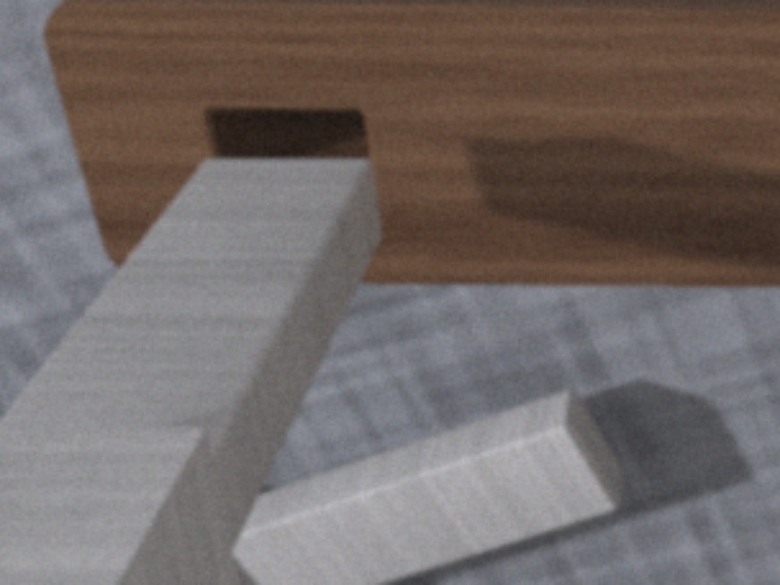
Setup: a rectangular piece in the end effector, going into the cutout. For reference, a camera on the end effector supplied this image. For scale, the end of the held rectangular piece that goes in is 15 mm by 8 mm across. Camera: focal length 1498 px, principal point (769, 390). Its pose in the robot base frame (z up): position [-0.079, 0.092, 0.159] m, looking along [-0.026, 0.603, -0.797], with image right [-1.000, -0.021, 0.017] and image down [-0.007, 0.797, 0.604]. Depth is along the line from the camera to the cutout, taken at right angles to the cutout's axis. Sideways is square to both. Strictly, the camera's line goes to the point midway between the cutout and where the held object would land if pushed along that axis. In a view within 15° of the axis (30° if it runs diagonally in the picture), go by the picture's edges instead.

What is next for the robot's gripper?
Swing the rectangular piece's tail end 3 degrees right and 5 degrees farther from the camera, pivoting on its tip. Shift the rectangular piece 2 mm left and 6 mm farther from the camera. Then guide it straight in.
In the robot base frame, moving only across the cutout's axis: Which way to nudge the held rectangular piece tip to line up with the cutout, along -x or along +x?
+x
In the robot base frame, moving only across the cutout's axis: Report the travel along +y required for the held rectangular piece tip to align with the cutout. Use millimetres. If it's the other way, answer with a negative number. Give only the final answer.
4
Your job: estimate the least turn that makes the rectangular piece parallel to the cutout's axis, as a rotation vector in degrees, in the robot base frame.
[-6, 0, 0]
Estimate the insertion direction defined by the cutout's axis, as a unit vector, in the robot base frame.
[0.00, 0.00, -1.00]
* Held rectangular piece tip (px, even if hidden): (296, 196)
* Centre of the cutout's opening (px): (292, 149)
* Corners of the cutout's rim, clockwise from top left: (207, 110), (362, 112), (373, 185), (223, 184)
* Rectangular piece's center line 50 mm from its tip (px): (96, 519)
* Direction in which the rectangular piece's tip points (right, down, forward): [-0.02, -0.52, 0.86]
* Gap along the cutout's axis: 16 mm
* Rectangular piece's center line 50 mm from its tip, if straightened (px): (115, 582)
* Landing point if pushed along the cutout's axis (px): (334, 116)
